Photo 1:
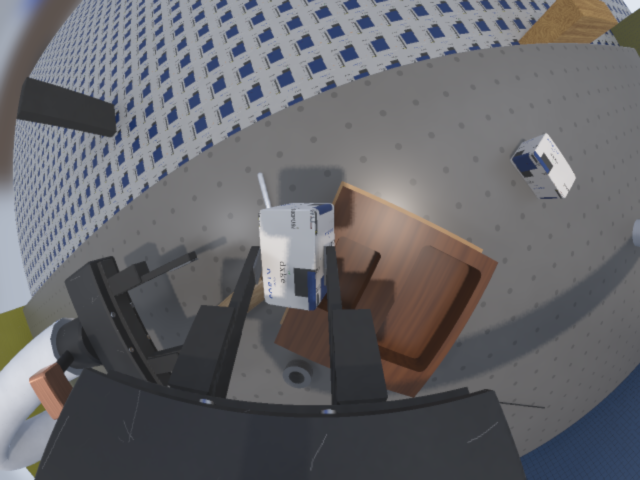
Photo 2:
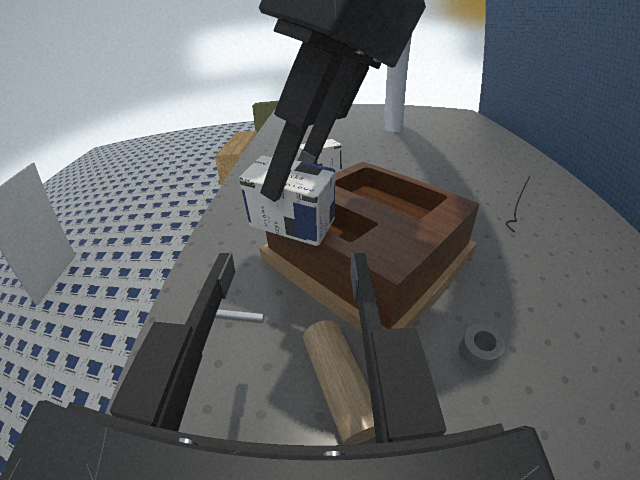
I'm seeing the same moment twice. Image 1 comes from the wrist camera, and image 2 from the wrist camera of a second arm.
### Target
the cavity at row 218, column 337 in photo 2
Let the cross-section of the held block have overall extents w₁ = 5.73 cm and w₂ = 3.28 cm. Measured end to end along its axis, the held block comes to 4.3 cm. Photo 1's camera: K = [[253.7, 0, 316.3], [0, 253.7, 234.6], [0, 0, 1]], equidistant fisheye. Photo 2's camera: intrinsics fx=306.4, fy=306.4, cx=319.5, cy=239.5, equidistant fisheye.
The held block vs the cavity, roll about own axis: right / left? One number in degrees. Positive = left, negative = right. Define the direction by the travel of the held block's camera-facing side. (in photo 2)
-23
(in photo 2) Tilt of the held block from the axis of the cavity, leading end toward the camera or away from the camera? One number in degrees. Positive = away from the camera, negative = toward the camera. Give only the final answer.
10
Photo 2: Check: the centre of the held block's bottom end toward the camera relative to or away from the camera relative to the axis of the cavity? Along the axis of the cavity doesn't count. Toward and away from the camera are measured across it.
Toward
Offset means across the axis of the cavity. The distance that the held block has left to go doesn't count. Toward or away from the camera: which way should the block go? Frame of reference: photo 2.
Away from the camera
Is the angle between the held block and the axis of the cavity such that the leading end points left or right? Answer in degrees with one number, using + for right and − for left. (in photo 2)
-1
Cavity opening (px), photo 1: (344, 279)
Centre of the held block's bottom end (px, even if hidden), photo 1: (311, 243)
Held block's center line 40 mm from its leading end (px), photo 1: (289, 259)
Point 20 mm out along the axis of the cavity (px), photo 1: (343, 288)
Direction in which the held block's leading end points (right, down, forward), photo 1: [0.30, -0.20, 0.93]
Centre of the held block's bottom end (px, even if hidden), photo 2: (291, 221)
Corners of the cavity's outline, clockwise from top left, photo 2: (296, 214), (325, 199), (379, 223), (350, 243)
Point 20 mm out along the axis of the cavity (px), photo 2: (336, 196)
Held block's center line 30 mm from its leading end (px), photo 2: (288, 189)
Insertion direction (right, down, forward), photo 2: [0.04, 0.81, 0.59]
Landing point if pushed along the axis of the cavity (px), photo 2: (292, 228)
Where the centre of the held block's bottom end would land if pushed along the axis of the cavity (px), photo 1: (313, 242)
